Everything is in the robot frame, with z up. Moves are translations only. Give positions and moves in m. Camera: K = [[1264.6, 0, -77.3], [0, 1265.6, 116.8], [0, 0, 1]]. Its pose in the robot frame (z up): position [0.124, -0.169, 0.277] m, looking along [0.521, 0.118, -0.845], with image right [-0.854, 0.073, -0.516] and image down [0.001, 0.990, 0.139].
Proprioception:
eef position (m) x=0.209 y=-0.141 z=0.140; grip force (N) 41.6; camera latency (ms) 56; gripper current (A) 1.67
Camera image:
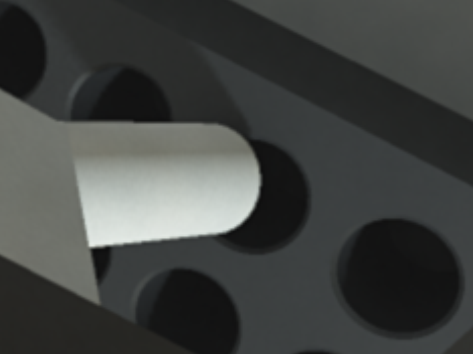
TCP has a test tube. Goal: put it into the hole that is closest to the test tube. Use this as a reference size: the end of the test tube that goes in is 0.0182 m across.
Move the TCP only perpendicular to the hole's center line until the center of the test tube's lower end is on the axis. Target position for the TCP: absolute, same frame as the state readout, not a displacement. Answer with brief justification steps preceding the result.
Now at x=0.209 y=-0.141 z=0.140
Move by x=-0.005 y=0.003 z=0.000
x: 0.209 - 0.005 = 0.204
y: -0.141 + 0.003 = -0.138
z: 0.140 + 0.000 = 0.140
=> x=0.204 y=-0.138 z=0.140
